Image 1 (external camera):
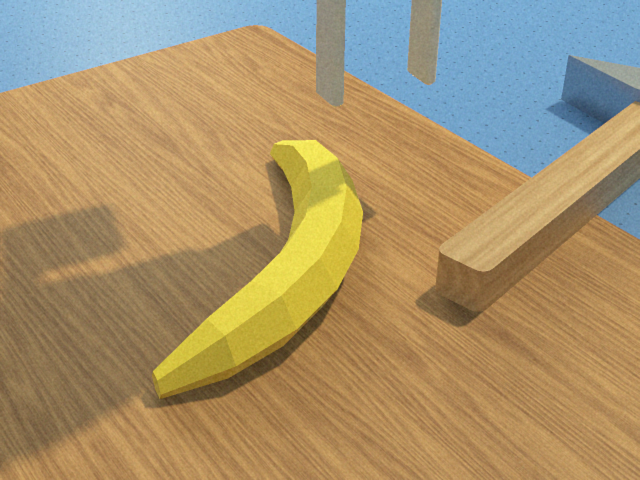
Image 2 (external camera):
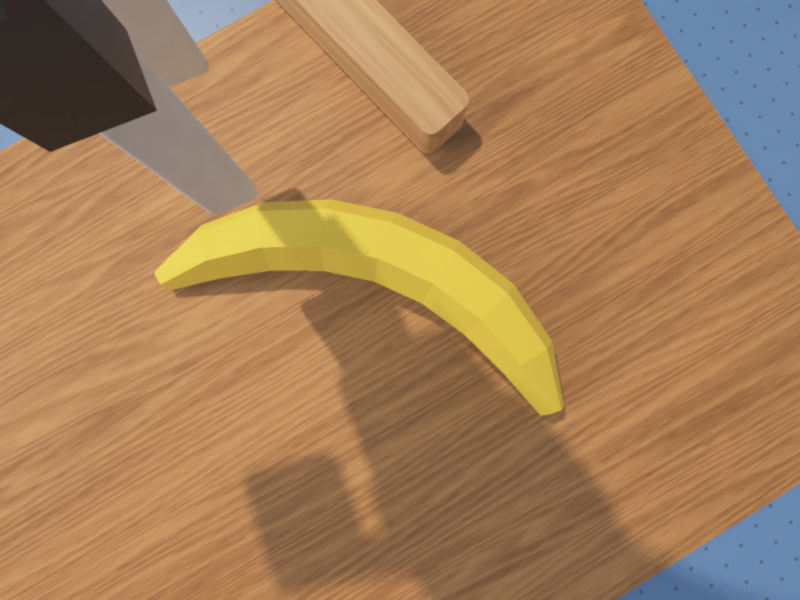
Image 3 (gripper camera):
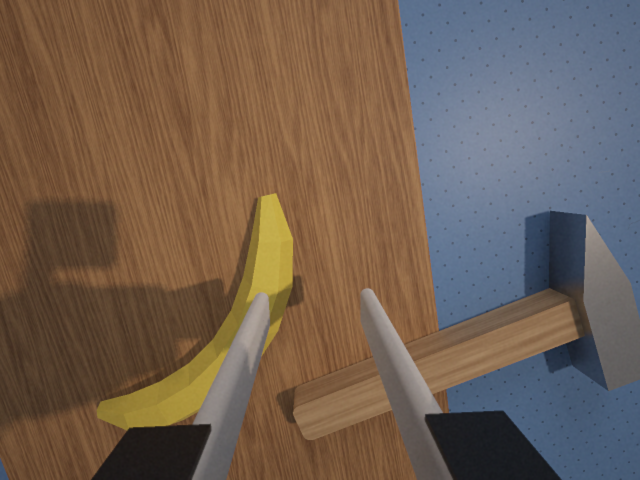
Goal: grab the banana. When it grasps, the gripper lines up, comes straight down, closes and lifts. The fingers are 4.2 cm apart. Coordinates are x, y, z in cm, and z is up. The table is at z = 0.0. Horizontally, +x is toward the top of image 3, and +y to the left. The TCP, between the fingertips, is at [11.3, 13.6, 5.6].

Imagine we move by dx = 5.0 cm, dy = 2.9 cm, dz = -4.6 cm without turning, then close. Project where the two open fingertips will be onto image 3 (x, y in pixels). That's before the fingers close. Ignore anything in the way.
[226, 197] and [299, 194]

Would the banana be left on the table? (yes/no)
yes

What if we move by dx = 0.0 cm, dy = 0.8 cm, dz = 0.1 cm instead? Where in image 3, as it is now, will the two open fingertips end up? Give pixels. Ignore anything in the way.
[252, 311] and [343, 307]

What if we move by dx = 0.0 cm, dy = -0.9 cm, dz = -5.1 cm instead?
[294, 278] and [362, 276]
